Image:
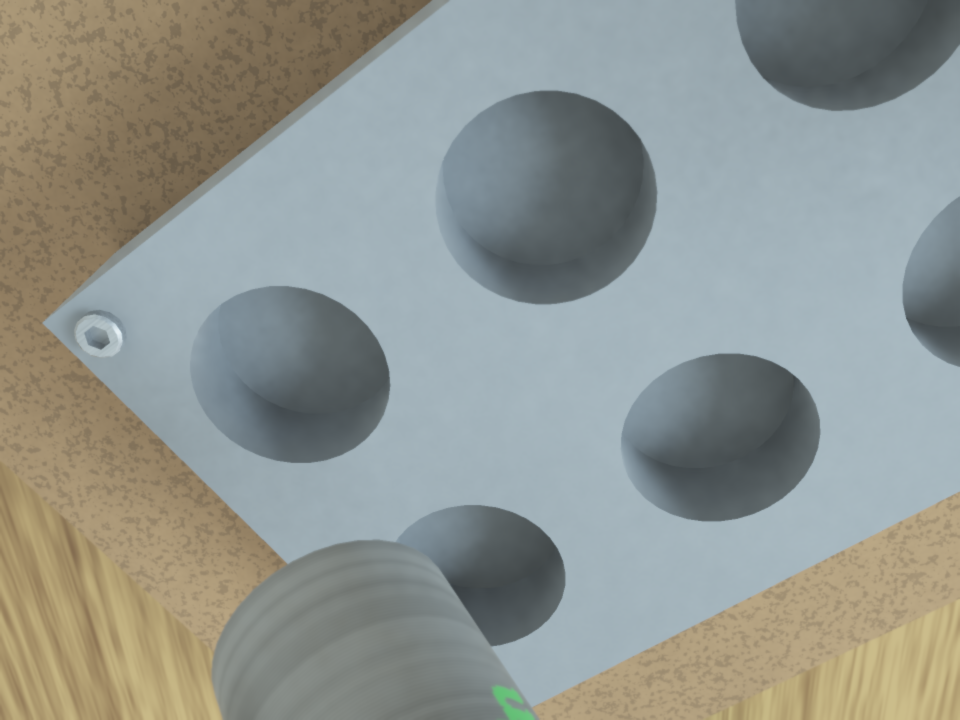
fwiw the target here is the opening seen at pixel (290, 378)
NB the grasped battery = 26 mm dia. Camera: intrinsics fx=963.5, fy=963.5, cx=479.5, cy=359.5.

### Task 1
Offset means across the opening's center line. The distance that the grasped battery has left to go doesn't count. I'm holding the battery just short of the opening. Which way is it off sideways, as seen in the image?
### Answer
Right.
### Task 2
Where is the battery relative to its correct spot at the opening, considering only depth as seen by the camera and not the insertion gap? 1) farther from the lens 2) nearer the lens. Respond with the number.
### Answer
1
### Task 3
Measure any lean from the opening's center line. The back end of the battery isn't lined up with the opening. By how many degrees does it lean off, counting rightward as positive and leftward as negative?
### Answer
+27°
